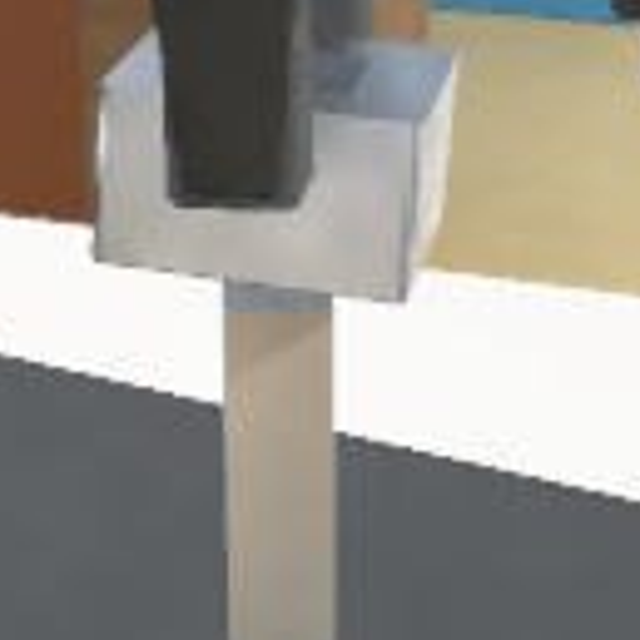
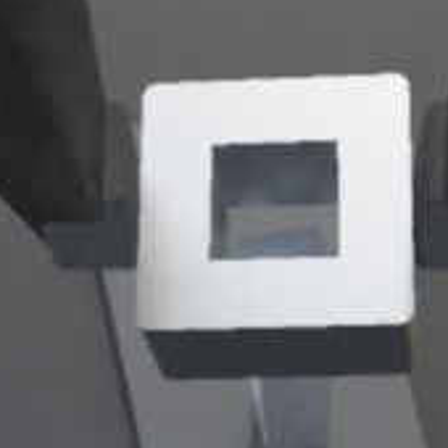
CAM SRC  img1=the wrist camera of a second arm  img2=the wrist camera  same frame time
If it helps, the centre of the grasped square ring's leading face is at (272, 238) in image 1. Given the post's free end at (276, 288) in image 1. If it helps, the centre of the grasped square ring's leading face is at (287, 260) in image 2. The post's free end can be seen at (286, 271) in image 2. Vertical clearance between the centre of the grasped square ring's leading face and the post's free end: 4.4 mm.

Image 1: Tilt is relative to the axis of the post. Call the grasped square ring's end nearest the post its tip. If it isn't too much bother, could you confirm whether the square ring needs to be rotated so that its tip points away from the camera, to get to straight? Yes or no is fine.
Yes
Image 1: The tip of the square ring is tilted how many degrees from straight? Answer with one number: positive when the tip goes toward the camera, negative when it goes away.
+3°
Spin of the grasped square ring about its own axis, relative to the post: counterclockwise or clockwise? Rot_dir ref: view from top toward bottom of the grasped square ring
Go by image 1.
Clockwise
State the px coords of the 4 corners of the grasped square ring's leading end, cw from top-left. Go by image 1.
(154, 176), (442, 214), (406, 307), (86, 263)
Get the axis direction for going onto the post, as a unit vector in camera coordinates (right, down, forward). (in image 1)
[0.02, 0.95, 0.32]
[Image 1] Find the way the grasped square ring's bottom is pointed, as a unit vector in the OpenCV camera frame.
[-0.07, 0.96, 0.27]
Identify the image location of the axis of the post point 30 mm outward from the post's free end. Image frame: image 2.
(283, 158)
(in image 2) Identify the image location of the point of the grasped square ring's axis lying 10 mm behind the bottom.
(278, 218)
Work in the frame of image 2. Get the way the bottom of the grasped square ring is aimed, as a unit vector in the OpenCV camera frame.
[0.09, 0.35, 0.93]
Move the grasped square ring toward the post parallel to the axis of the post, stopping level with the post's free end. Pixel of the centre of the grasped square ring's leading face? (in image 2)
(287, 274)
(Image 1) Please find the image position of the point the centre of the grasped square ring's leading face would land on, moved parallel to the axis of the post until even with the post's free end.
(272, 288)
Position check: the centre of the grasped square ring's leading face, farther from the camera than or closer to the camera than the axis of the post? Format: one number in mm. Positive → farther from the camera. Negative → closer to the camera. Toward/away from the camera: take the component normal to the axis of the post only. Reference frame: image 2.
-0.3
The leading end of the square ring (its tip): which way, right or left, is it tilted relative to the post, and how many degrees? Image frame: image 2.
Right, 4°
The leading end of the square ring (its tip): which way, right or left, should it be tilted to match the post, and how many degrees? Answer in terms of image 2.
Left, 4°
